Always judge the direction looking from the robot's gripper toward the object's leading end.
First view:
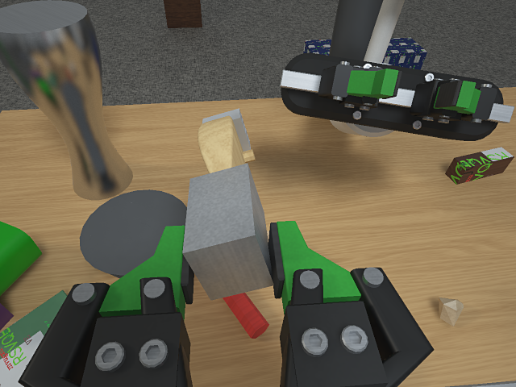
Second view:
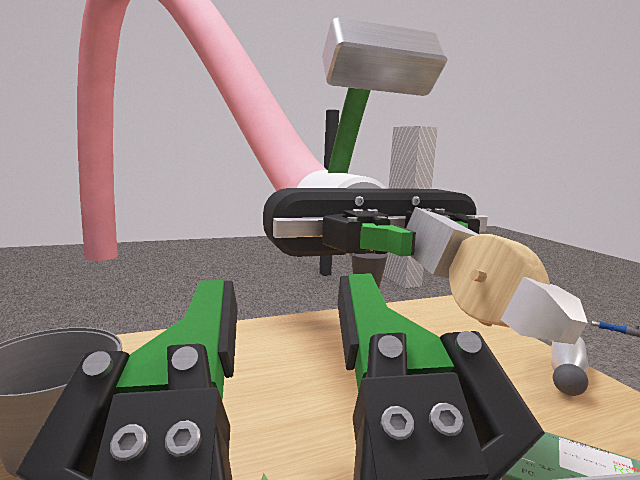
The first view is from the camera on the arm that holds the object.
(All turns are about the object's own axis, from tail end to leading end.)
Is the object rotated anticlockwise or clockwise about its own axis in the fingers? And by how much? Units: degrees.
16 deg anticlockwise

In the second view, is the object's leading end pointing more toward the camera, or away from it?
Toward

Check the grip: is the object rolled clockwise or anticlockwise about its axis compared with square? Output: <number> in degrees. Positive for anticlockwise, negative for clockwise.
16
